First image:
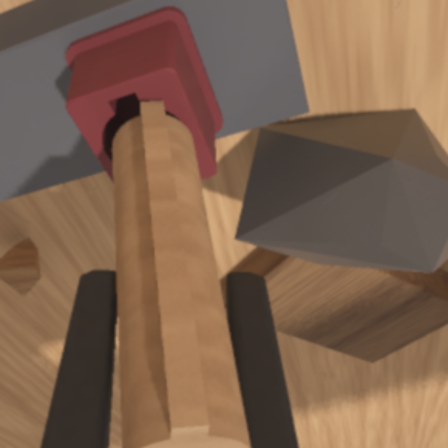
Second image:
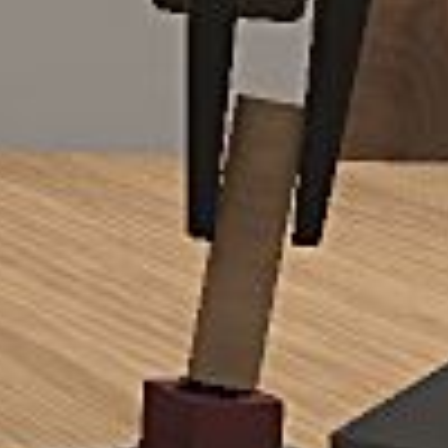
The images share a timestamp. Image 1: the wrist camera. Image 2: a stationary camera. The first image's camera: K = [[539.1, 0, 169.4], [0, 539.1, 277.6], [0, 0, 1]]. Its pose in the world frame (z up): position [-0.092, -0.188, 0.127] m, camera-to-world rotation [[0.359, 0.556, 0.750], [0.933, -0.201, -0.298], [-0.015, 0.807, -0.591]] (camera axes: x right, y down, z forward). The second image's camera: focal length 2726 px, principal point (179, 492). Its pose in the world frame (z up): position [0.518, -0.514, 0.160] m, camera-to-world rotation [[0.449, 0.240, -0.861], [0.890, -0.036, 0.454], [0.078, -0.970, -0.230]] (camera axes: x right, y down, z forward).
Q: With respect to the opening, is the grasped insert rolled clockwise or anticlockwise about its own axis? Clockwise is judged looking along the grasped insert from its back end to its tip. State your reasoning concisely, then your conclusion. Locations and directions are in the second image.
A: Across its tip, its midline runs from (186, 375) to (257, 387)
Matched to the opening, that would run from (190, 378) to (253, 384)
So it's rolled about 21° clockwise
So: Clockwise

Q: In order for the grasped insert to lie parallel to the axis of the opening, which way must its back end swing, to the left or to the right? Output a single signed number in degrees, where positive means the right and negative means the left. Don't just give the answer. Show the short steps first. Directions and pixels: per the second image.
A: Tip at (222, 381)
50 mm back along its center line: (260, 166)
If it were straight, that would be at (240, 165)
The difference has a component of 21.0 px to the right
At about 4.41 px/mm, that's 21.0 / 4.41 = 4.8 mm
Its back end leans asin(4.8 / 50) = 6° that way, so its tip points to the left
So: -6

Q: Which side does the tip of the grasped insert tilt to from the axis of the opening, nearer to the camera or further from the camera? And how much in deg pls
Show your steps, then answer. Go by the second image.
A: If it were straight, the grasped insert would be seen about 79° from end-on
It's seen about 83° from end-on
Its back end leans 83 - 79 = 4° further from the camera, so its tip points nearer to the camera
So: 4° nearer
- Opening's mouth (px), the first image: (145, 142)
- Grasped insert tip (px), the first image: (153, 149)
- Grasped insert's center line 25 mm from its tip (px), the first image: (162, 237)
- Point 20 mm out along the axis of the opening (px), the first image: (140, 213)
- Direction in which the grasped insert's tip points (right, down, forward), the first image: [-0.09, -0.77, 0.63]
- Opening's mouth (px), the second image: (214, 389)
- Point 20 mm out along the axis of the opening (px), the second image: (221, 304)
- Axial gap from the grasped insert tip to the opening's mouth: 2.0 mm
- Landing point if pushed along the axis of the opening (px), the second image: (221, 390)
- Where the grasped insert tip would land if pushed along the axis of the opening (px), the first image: (153, 142)

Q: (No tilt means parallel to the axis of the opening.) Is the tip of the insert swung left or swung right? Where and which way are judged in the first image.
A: It's swung left.

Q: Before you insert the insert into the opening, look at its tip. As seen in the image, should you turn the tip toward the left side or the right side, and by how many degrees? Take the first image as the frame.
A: The right side, 6 degrees
